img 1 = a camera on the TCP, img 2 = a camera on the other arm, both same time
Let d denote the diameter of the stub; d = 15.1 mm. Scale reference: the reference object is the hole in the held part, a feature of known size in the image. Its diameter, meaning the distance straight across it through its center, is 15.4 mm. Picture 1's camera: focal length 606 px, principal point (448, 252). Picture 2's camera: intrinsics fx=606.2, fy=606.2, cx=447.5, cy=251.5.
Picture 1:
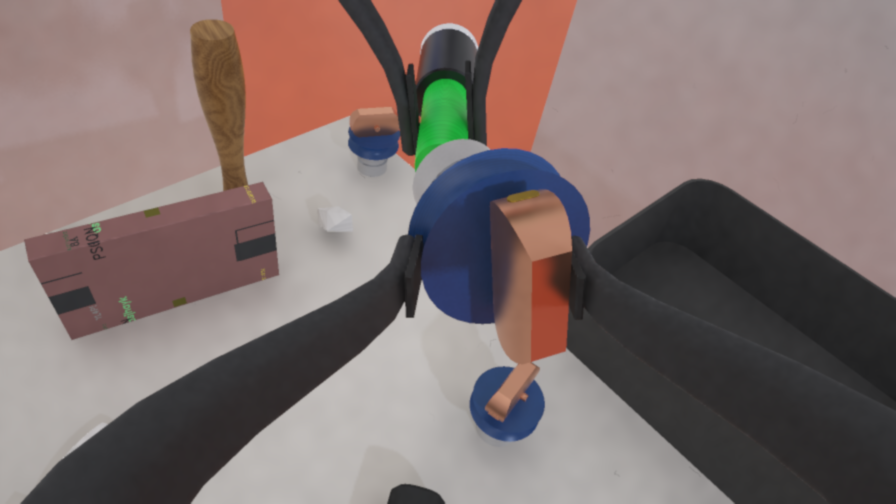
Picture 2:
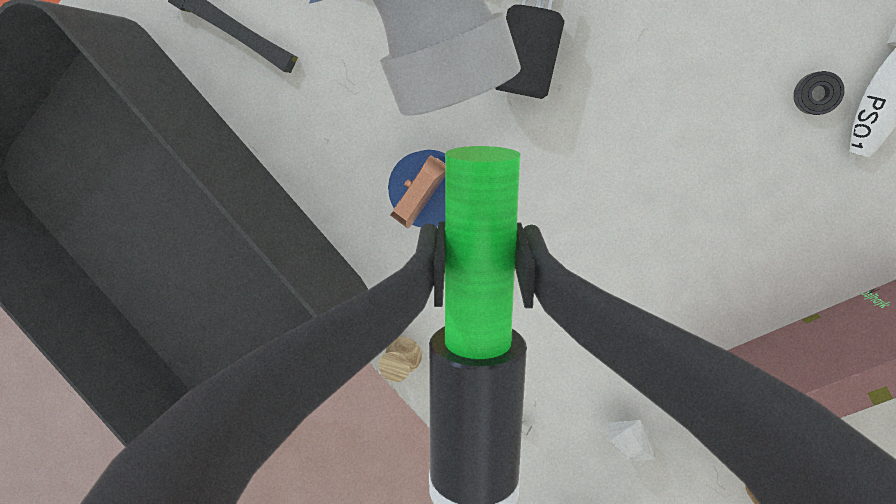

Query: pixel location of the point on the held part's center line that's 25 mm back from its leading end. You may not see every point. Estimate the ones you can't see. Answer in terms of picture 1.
(492, 230)
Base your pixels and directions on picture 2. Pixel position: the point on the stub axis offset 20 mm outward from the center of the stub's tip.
(485, 49)
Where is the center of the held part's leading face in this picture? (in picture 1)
(456, 182)
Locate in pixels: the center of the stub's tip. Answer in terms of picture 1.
(441, 167)
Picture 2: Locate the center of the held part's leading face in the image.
(460, 90)
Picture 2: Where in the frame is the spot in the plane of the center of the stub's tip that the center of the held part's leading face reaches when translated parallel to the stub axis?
(459, 156)
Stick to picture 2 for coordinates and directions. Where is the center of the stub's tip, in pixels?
(482, 153)
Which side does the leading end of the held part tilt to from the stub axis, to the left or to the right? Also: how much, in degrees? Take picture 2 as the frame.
20.4° right
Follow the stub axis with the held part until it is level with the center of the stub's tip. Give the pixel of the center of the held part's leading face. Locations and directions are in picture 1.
(457, 157)
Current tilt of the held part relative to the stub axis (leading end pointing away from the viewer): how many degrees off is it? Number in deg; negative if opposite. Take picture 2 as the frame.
3.7
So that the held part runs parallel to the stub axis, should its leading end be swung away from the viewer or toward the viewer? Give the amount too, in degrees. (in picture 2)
3.7° toward
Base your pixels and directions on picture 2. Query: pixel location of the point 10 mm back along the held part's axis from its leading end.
(441, 38)
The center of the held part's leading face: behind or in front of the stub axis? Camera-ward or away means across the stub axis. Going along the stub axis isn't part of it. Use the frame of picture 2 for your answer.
In front
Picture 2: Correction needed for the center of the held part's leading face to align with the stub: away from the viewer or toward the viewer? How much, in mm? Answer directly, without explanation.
3.1 mm away
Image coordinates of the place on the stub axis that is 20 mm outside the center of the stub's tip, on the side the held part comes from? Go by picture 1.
(438, 208)
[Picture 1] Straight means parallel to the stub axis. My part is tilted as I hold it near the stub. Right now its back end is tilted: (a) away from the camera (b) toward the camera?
b
